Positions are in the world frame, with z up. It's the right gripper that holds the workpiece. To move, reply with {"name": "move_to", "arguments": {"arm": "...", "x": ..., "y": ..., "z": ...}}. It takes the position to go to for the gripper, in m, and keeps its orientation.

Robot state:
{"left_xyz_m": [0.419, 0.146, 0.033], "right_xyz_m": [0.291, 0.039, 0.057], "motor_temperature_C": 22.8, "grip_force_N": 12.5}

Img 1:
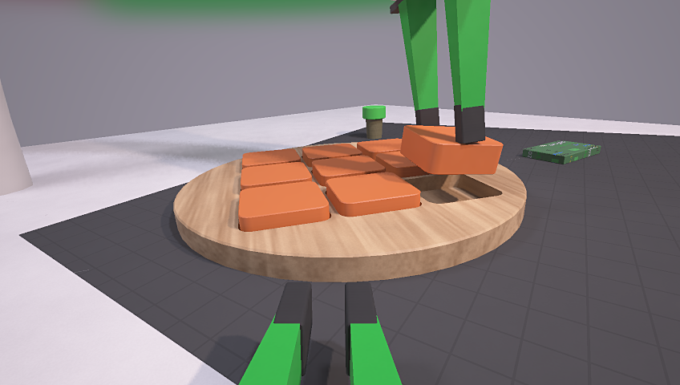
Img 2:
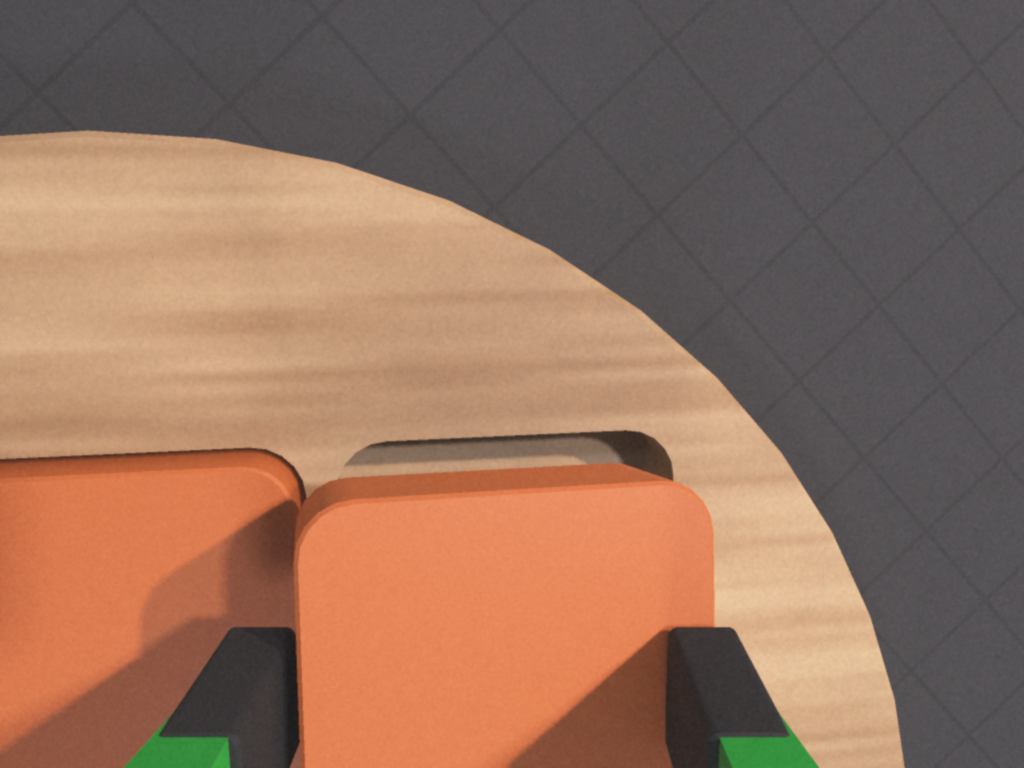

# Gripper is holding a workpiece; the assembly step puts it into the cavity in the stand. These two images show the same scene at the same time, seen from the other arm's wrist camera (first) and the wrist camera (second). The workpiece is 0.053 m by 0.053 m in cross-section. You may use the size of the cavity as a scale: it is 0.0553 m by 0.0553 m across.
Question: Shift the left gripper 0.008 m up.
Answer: {"name": "move_to", "arguments": {"arm": "left", "x": 0.419, "y": 0.146, "z": 0.041}}
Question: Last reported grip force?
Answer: 12.5 N
